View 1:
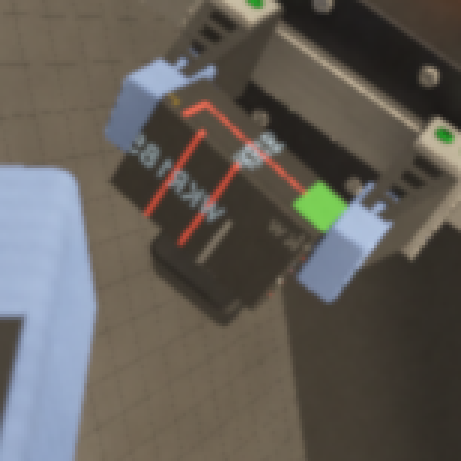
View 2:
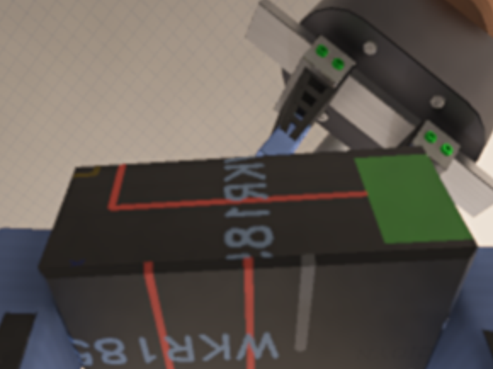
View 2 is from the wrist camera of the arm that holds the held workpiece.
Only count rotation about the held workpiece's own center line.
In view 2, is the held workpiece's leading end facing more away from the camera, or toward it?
Away
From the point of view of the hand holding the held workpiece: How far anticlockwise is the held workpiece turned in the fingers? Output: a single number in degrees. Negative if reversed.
6
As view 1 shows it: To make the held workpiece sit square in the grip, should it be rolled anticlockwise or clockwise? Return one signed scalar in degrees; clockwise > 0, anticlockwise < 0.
-6
